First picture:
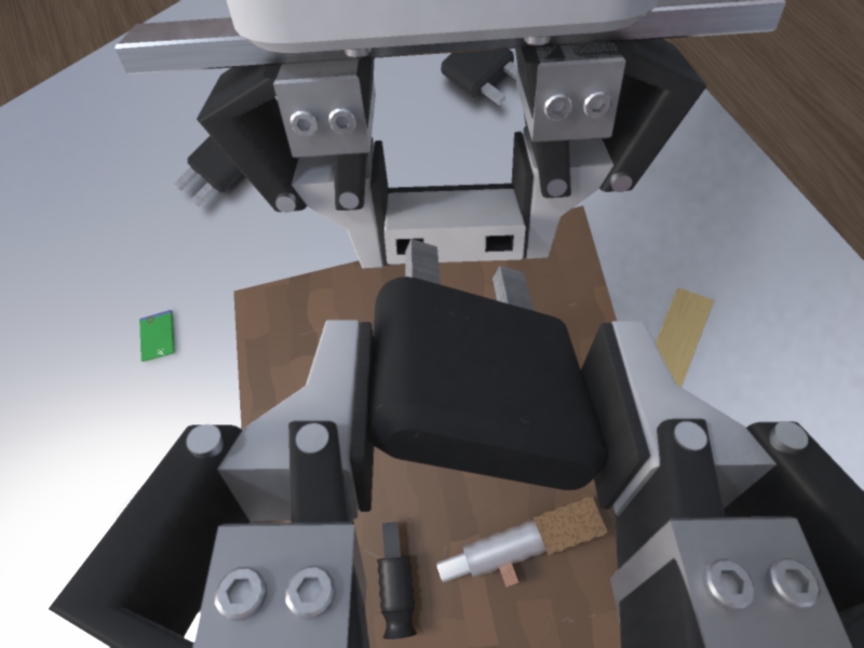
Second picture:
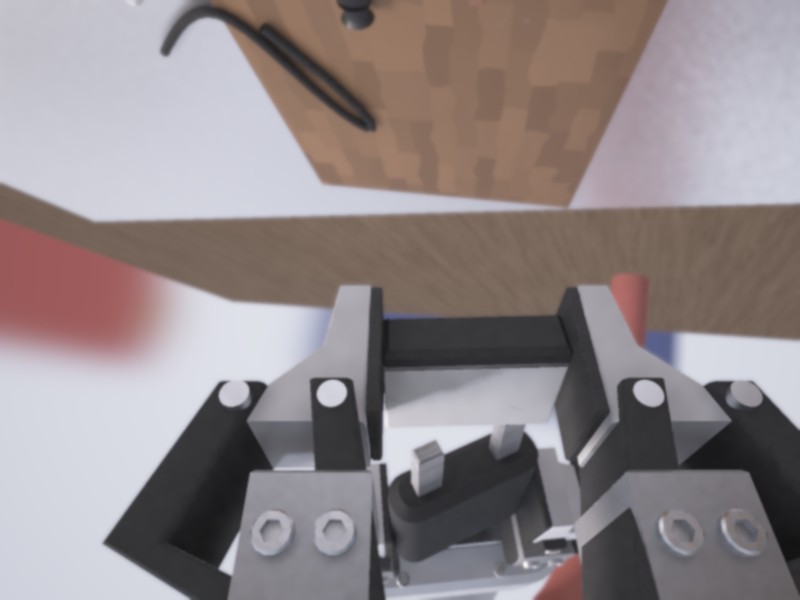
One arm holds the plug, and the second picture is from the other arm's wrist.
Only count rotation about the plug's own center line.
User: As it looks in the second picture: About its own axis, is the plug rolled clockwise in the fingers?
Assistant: No
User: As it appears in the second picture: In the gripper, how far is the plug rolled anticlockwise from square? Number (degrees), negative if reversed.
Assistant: 19
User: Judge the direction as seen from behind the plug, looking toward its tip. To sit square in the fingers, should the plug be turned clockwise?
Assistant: No
